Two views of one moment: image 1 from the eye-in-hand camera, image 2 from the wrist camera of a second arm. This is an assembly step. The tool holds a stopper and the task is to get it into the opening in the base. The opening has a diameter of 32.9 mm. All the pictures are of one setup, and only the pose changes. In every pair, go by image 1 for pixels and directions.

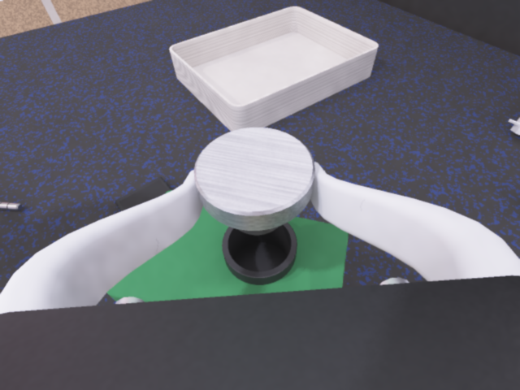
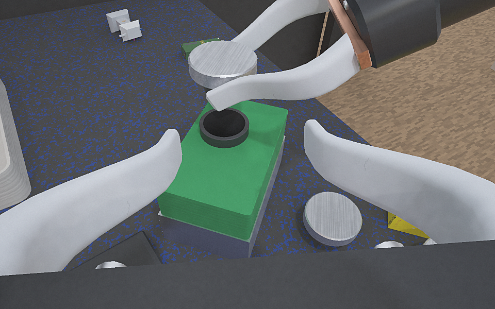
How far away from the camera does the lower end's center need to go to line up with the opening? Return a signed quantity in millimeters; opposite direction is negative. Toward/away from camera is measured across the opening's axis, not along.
0.0
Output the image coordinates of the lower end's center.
(257, 211)
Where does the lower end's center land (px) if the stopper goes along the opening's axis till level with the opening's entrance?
(259, 242)
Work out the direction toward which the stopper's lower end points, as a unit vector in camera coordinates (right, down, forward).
[0.03, 0.63, 0.78]

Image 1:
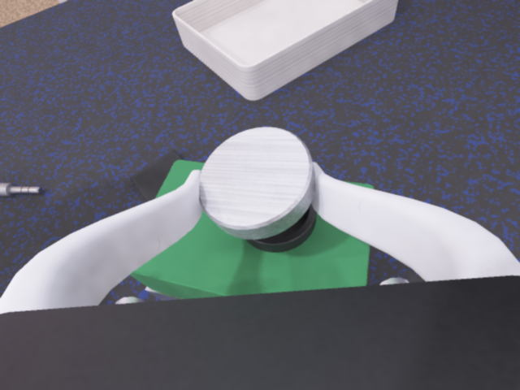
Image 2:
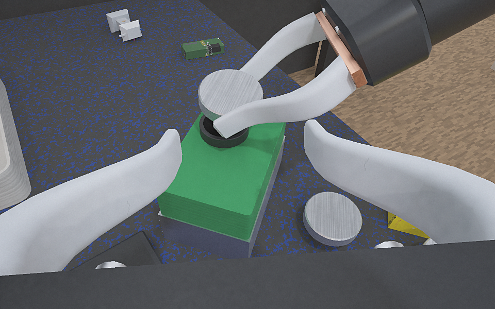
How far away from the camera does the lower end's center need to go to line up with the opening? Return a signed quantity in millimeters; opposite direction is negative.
3.8
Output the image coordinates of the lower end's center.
(272, 208)
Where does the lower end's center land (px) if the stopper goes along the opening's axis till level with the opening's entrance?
(274, 213)
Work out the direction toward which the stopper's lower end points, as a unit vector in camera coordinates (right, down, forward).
[0.30, 0.48, 0.82]

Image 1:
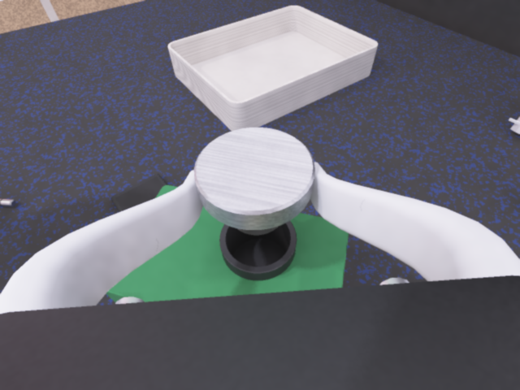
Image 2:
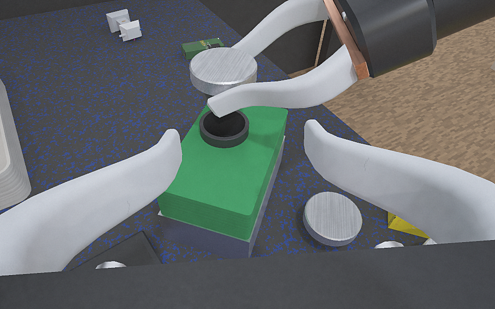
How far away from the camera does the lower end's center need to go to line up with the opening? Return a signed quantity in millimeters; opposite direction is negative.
0.3
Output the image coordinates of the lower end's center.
(256, 211)
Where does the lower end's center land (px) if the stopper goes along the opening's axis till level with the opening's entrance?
(258, 237)
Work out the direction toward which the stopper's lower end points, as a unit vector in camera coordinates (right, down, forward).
[0.02, 0.63, 0.77]

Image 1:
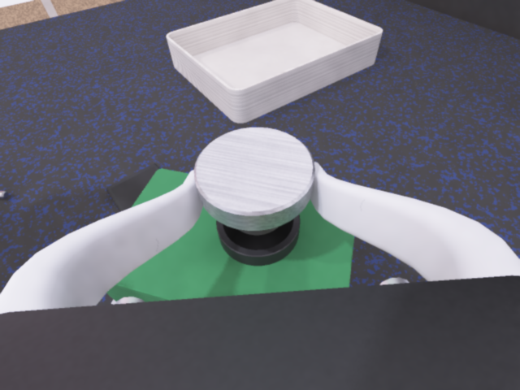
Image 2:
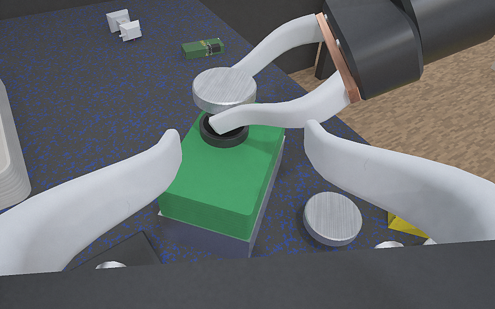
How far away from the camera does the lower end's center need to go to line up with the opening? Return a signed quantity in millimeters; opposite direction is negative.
0.3
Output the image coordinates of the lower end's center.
(257, 211)
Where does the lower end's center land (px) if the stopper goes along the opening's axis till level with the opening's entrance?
(257, 219)
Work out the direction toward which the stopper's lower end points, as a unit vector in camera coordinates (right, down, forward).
[0.03, 0.63, 0.78]

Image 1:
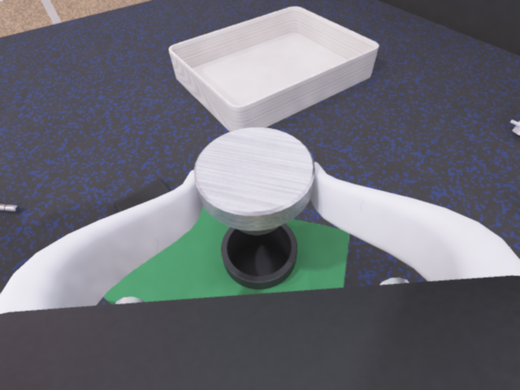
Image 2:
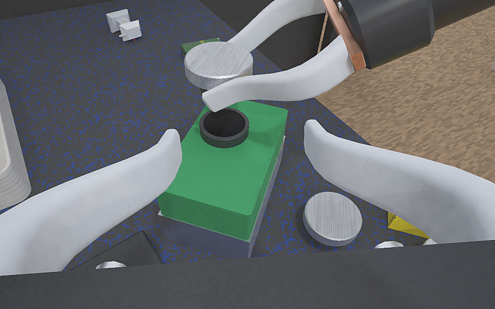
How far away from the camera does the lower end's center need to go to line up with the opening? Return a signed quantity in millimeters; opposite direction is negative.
-2.7
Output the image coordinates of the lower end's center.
(257, 211)
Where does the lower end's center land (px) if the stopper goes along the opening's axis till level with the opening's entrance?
(259, 241)
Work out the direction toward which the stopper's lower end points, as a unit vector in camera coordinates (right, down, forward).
[0.03, 0.63, 0.78]
